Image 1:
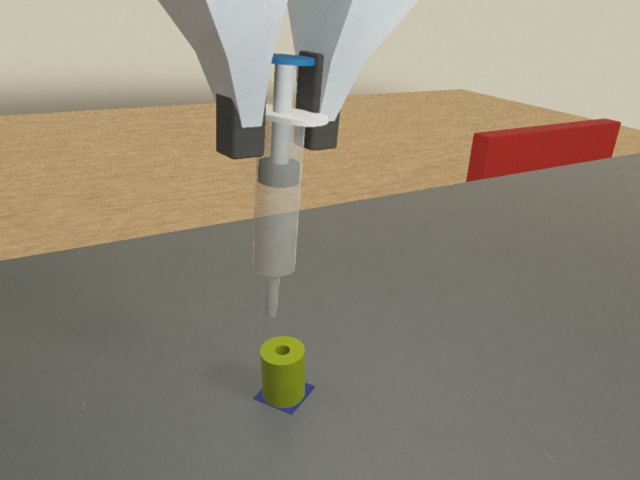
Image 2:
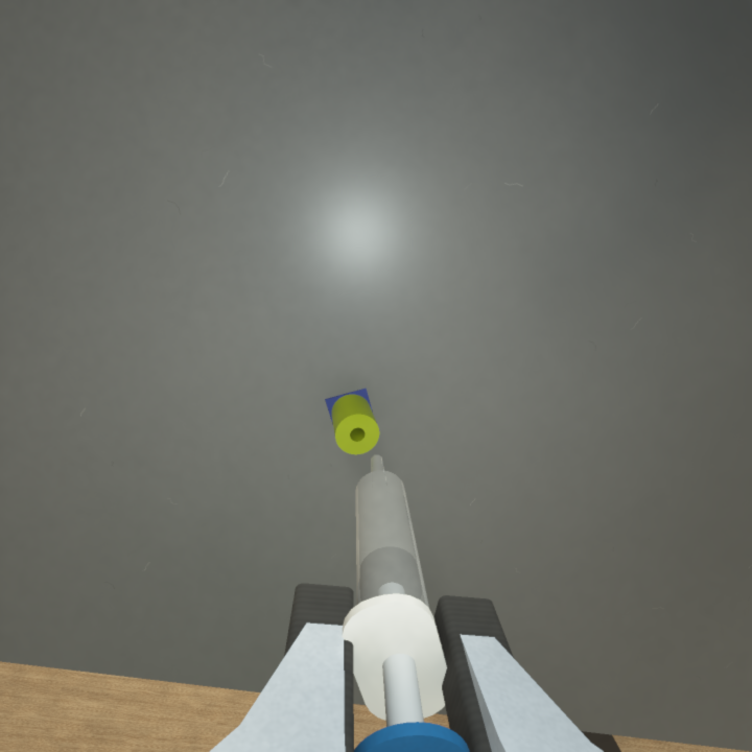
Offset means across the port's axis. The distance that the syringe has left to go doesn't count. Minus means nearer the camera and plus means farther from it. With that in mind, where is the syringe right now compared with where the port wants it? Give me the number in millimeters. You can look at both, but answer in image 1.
-2.2 mm
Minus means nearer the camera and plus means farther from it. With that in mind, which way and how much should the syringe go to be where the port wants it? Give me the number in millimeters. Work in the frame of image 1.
+2.2 mm
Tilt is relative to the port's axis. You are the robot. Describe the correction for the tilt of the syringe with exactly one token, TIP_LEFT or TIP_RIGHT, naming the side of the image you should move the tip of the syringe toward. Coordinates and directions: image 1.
TIP_RIGHT
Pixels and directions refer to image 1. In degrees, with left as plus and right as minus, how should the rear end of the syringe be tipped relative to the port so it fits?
+4.8°
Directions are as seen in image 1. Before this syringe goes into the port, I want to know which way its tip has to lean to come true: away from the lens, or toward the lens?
Away from the lens
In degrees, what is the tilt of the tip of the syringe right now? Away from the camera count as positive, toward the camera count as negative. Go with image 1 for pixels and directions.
-4.5°
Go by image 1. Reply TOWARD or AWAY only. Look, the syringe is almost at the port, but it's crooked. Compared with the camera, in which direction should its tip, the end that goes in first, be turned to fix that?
AWAY
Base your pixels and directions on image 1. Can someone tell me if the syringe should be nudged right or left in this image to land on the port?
It should be nudged right.
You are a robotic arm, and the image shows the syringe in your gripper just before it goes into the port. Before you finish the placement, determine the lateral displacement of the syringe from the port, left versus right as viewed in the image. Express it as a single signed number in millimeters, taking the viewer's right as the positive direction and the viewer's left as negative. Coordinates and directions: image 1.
-3.4 mm
